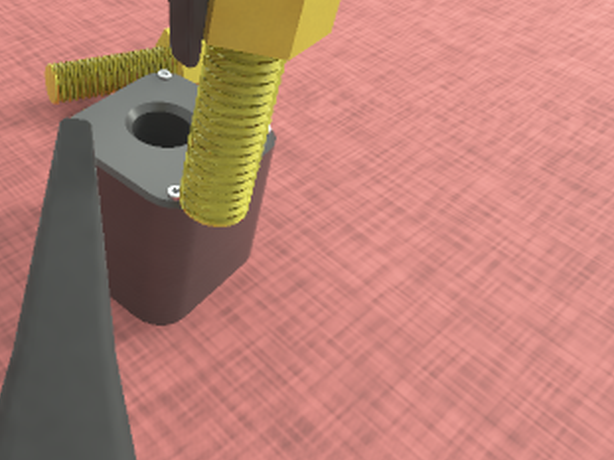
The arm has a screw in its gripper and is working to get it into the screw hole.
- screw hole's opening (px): (162, 123)
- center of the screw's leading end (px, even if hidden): (212, 202)
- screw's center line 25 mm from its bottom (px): (231, 117)
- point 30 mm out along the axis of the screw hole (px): (173, 30)
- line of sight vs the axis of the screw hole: 53 deg
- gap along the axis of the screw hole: 8.1 mm
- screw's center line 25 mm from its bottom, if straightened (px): (228, 114)
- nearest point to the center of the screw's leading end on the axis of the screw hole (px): (165, 100)

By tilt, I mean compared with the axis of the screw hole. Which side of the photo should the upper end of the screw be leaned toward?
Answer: The left.

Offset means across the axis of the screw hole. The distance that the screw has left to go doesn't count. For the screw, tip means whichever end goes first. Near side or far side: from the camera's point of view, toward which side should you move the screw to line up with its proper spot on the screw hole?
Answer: Far side

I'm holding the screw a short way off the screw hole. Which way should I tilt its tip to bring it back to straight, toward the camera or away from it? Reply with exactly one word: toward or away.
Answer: toward

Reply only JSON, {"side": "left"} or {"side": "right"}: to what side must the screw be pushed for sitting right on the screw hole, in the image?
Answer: {"side": "left"}

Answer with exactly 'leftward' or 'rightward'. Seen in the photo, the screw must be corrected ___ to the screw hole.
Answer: leftward
